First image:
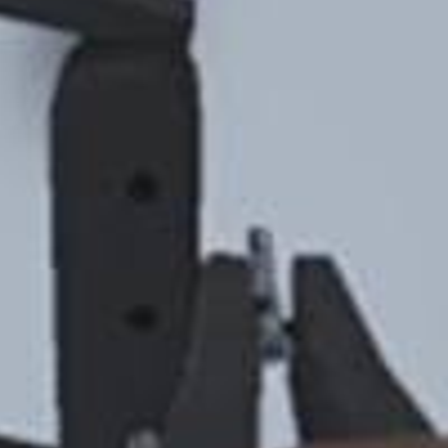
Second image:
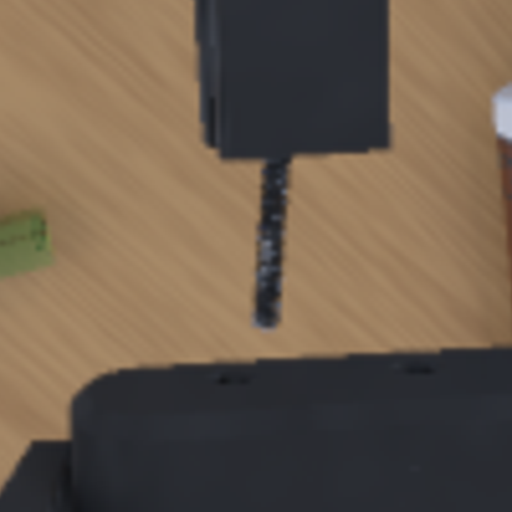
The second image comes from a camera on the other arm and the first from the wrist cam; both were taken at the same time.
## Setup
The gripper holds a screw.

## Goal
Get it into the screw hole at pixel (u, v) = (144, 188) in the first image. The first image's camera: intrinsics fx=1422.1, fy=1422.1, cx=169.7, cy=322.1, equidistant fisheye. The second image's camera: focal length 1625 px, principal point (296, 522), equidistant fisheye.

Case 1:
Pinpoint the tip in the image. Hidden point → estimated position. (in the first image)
(258, 235)
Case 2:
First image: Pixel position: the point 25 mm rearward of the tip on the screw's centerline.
(271, 342)
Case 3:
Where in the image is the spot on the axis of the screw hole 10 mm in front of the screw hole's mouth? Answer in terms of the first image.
(143, 219)
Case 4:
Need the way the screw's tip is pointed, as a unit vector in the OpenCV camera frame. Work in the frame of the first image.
[0.00, -0.49, 0.87]
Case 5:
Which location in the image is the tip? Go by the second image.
(265, 326)
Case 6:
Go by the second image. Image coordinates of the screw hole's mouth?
(233, 377)
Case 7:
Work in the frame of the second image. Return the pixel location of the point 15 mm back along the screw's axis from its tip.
(275, 173)
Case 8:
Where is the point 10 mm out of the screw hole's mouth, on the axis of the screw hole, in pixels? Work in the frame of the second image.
(232, 267)
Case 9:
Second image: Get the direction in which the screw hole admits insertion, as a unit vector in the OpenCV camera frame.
[0.00, 0.93, 0.37]
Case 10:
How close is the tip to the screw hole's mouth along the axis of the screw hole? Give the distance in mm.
1 mm
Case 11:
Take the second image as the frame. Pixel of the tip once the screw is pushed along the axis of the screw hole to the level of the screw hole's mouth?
(265, 335)
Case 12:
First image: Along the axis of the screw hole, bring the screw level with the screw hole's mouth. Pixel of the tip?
(258, 232)
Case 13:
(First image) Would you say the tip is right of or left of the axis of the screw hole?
right
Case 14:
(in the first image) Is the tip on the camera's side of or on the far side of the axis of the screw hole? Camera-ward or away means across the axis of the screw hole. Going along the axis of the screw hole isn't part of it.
far side
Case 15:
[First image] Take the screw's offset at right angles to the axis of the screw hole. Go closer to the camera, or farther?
Closer.
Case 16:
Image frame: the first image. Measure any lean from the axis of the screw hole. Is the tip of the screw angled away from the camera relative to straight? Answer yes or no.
no
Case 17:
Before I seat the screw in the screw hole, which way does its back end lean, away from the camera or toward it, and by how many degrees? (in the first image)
Away from the camera, by 4 degrees.
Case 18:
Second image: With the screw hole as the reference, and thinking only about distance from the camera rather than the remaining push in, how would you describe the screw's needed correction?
Closer to the camera
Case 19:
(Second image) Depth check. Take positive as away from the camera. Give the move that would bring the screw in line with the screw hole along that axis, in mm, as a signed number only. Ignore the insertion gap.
-14
